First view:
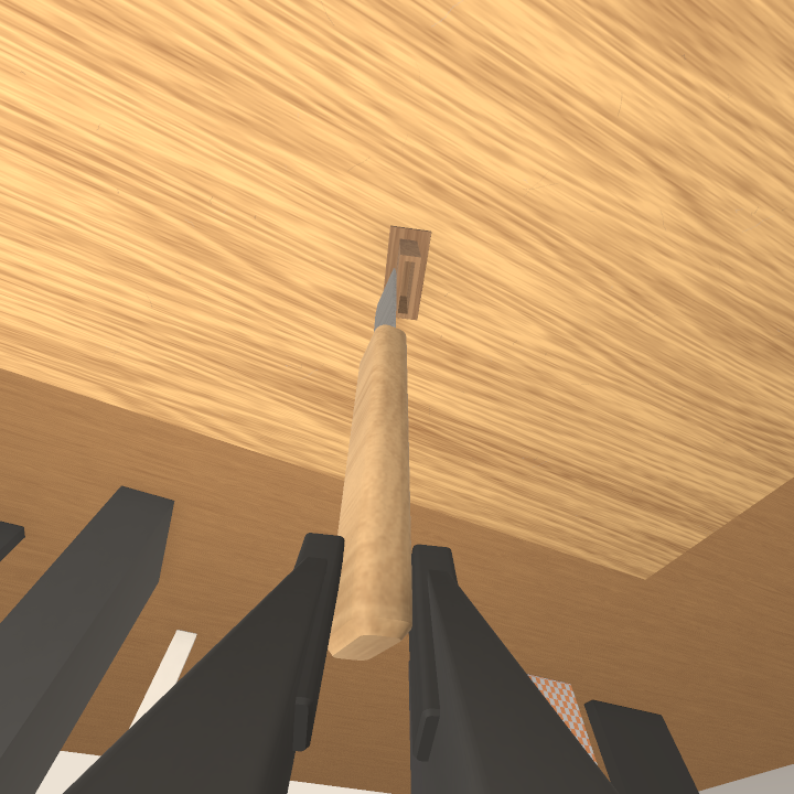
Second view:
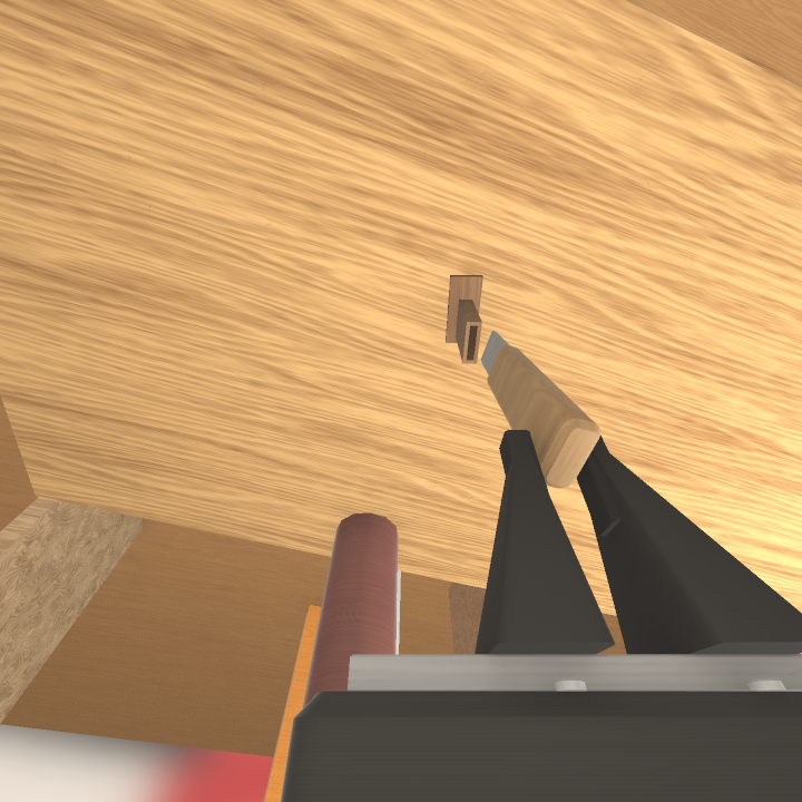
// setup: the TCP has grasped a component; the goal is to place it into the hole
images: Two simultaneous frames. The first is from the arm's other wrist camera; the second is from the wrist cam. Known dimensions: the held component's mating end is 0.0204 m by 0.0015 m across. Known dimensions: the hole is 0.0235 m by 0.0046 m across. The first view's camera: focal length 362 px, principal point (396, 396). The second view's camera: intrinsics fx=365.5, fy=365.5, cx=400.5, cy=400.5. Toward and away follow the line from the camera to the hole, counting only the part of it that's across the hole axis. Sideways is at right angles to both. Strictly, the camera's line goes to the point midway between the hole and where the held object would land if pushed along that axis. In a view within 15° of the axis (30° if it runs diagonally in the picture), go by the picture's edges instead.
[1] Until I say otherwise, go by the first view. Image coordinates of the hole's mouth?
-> (406, 288)

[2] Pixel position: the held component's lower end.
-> (386, 286)

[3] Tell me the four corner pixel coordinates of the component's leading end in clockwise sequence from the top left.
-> (393, 268), (395, 268), (379, 304), (377, 303)

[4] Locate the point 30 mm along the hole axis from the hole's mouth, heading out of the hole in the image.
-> (407, 310)

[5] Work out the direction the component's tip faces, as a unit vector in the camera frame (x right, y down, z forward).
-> [0.01, -0.69, 0.72]

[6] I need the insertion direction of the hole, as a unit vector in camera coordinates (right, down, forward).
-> [0.01, -0.53, 0.85]

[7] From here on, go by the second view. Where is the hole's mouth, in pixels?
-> (471, 343)

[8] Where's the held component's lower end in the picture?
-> (487, 345)

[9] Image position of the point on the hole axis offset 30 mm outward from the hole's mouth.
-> (479, 366)

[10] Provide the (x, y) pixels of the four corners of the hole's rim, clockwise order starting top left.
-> (470, 325), (477, 325), (473, 360), (466, 360)

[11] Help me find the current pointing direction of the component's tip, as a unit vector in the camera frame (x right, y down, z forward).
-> [0.05, -0.37, 0.93]

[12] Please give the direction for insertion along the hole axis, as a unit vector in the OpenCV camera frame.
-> [0.02, -0.55, 0.83]

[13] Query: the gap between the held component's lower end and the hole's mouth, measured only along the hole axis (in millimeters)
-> 1.9 mm

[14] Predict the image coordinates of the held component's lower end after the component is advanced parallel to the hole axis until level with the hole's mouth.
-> (486, 343)

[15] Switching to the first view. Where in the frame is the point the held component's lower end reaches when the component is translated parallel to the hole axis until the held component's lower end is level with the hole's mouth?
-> (386, 285)

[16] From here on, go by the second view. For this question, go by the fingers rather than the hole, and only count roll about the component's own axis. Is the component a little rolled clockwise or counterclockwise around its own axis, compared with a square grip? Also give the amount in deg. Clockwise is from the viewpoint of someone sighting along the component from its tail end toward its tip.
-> Clockwise, 17°

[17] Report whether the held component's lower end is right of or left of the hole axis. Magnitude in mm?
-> Right, 8.2 mm

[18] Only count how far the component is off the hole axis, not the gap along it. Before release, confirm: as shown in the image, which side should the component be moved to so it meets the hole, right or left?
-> Left

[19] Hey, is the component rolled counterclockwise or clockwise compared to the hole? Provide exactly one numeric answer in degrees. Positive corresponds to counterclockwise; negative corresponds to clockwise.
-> -16

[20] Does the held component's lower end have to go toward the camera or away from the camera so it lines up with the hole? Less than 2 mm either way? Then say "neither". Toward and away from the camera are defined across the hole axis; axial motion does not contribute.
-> Toward

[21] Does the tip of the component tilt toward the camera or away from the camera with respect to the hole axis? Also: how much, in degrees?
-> Away, 11°

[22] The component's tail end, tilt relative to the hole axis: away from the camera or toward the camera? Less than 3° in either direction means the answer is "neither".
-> Toward
